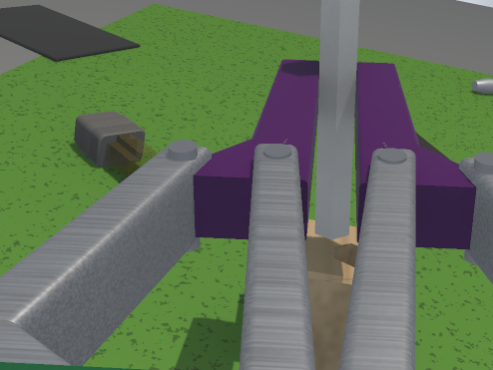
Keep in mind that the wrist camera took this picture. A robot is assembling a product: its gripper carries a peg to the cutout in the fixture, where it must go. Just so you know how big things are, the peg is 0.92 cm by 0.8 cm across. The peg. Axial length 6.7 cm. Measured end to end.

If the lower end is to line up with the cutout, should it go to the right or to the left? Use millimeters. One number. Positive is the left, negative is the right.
-6.0

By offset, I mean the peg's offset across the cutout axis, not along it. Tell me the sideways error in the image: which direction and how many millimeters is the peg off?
Left, 6.0 mm

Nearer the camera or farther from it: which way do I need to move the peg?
Nearer the camera.

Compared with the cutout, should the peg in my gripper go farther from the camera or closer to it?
It should go closer to the camera.

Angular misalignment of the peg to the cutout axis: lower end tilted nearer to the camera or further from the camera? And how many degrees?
further, 5°

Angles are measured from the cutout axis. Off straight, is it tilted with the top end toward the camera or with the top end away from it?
Top toward

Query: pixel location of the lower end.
(332, 228)

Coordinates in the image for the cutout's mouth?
(352, 254)

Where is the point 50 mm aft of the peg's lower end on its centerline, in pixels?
(339, 27)

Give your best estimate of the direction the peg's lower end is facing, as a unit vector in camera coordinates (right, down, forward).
[-0.02, 0.94, 0.34]

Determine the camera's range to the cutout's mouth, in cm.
18.4 cm

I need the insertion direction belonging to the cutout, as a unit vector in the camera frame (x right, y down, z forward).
[-0.17, 0.95, 0.27]

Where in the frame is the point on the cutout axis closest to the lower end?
(356, 236)

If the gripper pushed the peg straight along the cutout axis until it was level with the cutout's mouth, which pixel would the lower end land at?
(328, 247)

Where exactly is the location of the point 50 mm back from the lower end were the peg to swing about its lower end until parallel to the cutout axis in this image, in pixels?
(372, 25)

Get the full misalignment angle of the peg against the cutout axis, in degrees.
9°
